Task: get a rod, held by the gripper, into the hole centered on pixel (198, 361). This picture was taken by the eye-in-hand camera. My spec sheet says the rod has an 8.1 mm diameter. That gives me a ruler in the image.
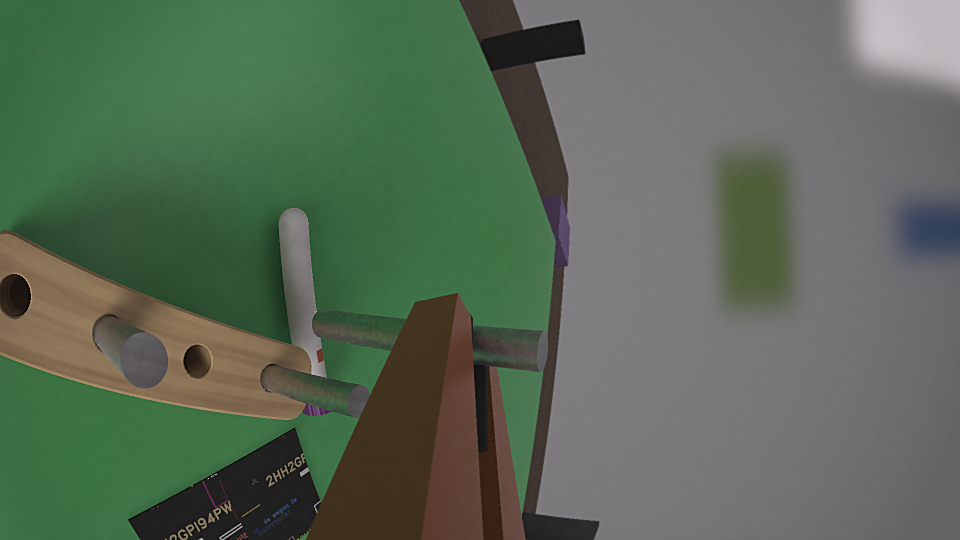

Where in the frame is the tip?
(322, 323)
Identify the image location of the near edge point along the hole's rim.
(184, 358)
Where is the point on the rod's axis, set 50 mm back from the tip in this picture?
(486, 346)
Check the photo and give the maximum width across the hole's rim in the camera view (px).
33 px
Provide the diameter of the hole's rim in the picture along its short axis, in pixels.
28 px
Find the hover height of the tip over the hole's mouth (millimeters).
15.1 mm
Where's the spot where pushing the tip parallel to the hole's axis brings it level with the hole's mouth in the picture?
(290, 320)
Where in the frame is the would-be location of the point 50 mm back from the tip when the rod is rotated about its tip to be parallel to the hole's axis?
(490, 334)
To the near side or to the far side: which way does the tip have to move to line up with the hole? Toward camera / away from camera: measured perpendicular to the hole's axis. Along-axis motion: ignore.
Near side
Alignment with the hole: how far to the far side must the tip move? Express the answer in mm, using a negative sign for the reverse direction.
-29.3
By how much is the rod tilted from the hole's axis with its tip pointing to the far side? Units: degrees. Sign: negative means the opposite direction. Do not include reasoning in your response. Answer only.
+1.3
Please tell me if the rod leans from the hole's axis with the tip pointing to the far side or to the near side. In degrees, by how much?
Far side, 1.3 deg
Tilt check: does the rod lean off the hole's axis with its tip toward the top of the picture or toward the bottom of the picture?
Up
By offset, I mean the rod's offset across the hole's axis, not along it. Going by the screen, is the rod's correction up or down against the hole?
The correction is down on the screen.
